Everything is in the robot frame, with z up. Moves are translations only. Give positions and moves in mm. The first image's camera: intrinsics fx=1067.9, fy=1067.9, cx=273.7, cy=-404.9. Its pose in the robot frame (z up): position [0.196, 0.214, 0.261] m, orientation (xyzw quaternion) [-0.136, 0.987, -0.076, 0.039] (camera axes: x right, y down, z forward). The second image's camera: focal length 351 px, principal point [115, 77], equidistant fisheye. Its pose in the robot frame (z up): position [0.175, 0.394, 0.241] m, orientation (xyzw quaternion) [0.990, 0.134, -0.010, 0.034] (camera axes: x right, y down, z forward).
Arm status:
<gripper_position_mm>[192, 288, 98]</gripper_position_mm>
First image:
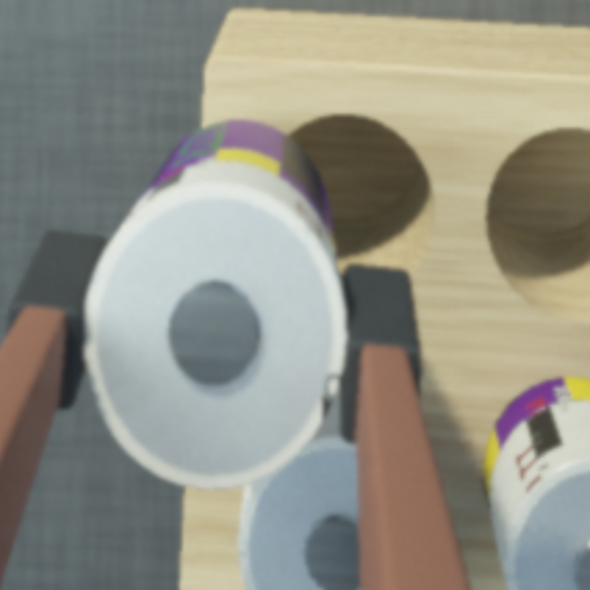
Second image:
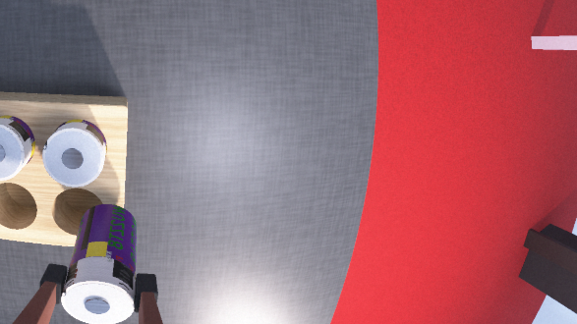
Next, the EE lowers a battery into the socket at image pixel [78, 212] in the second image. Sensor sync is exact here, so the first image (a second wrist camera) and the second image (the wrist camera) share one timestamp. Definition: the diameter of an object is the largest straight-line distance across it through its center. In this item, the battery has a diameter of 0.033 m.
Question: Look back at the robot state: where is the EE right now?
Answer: [192, 288, 98]
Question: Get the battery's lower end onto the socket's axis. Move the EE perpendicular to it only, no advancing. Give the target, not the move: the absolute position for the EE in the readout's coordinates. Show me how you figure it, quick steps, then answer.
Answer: Now at [192, 288, 98]
Move by [-19, -3, 0]
x: 192 - 19 = 173
y: 288 - 3 = 285
z: 98 + 0 = 98
So: [173, 285, 98]
